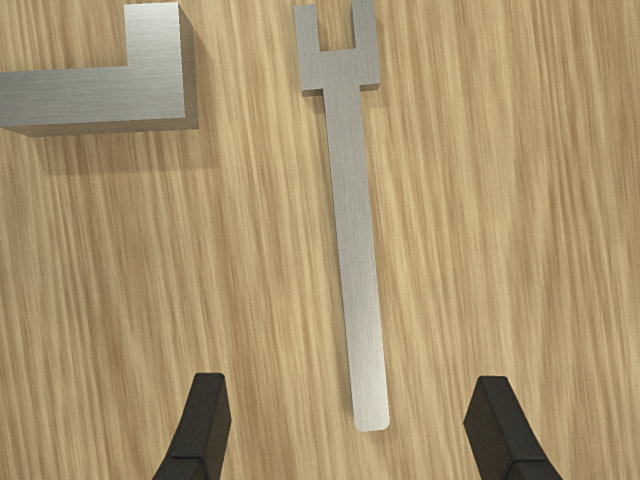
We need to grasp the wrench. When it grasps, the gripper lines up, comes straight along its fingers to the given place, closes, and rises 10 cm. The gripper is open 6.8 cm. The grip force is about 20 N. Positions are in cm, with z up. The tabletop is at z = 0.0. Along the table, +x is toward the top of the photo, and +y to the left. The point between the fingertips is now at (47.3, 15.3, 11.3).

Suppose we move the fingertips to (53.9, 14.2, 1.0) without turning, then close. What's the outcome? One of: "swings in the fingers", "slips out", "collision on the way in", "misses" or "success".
success

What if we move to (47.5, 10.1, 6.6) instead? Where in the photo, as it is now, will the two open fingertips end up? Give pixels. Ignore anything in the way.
(386, 341) and (556, 343)

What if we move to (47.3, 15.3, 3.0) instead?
(265, 325) and (405, 327)

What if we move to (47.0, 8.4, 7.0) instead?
(431, 358) and (605, 360)
